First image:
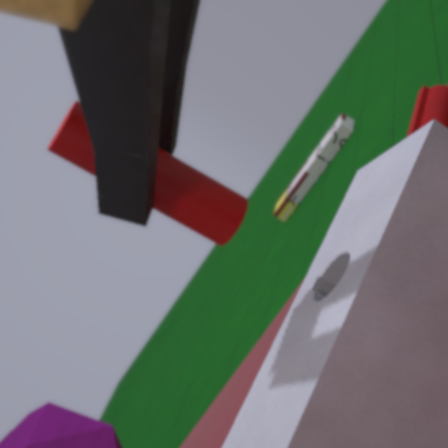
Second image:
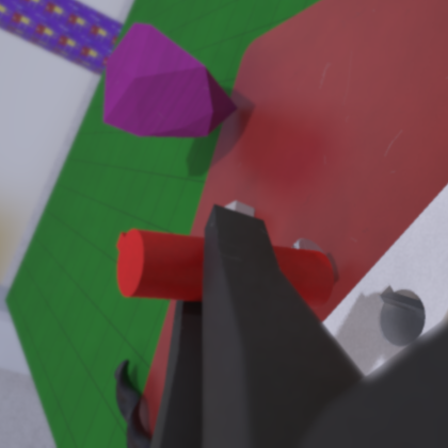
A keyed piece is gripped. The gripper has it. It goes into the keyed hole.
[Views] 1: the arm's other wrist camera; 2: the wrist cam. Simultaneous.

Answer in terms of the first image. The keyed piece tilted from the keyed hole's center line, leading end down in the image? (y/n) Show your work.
Leading end at (232, 221)
30 mm back along its center line: (116, 156)
If it were straight, that would be at (121, 145)
The difference has a component of 11.4 px down in the image
At about 4.57 px/mm, that's 11.4 / 4.57 = 2.5 mm
Its rear end leans asin(2.5 / 30) = 5° that way, so its leading end points up in the image
Final answer: no
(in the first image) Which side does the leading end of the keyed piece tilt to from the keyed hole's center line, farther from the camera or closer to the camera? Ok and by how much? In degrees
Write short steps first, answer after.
If it were straight, the keyed piece would be seen about 81° from end-on
It's seen about 72° from end-on
Its rear end leans 81 - 72 = 9° closer to the camera, so its leading end points farther from the camera
Final answer: 9° farther
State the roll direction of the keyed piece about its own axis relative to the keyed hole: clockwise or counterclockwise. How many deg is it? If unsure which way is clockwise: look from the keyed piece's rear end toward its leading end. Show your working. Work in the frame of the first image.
Across its leading end, its midline runs from (226, 243) to (238, 200)
Matched to the keyed hole, that would run from (223, 244) to (241, 198)
So it's rolled about 11° counterclockwise
Final answer: 11° counterclockwise
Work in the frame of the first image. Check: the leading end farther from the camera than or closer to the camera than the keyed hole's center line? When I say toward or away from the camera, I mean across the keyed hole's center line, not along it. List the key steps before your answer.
The first image: leading end at (232, 221), keyed hole at (330, 276)
The second image: leading end at (314, 279), keyed hole at (400, 317)
Let g be the gap along the axis, d the offset away from the first image's camera, and s the offset downward in the first image
s ≈ 2.3 mm
In the first image it looks 24.1 mm out along the axis: 0.95 g + 0.3 d = 24.1
In the second image it looks -2.3 mm across the axis (down is positive): -0.9 d + 0.44 s = -2.3
Solving: g = 24.2 mm, d = 3.7 mm
Final answer: farther
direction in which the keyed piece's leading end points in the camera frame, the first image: [0.86, 0.48, 0.19]
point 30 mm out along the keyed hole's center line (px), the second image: (302, 286)
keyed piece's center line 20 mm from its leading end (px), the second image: (237, 272)
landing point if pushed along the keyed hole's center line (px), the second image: (390, 303)
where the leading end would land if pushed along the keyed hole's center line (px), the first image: (320, 281)
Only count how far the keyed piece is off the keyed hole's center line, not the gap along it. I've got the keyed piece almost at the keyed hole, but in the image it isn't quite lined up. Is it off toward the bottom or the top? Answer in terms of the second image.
top
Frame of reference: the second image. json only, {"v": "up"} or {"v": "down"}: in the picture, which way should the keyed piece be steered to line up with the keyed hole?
{"v": "down"}
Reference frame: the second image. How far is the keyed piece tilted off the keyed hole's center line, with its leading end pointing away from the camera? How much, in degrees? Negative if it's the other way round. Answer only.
0
